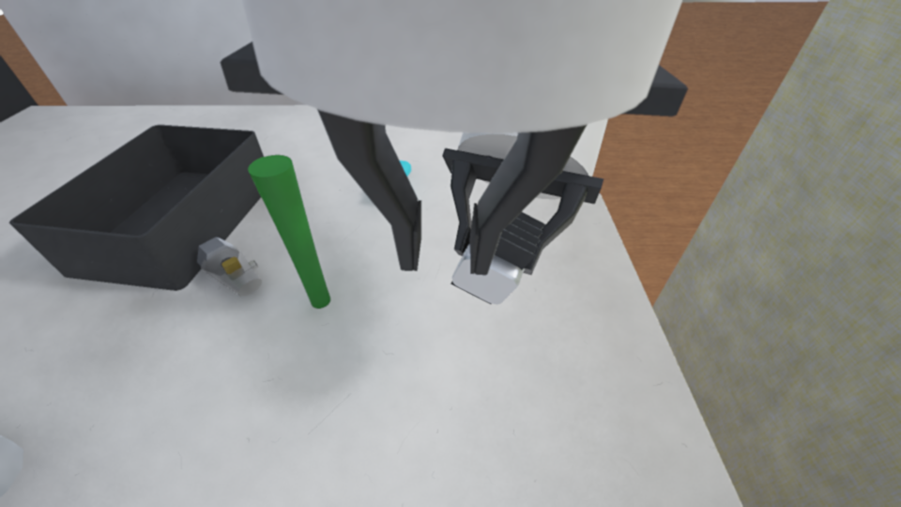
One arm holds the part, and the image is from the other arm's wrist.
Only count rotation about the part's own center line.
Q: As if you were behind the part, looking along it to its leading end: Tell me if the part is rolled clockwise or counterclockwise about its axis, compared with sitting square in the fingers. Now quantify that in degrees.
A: Counterclockwise, 20°
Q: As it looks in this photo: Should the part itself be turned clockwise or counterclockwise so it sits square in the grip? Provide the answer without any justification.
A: Counterclockwise
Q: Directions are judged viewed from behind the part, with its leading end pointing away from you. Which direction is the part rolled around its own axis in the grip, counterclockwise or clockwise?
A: Counterclockwise
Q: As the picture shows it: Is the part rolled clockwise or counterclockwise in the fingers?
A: Clockwise
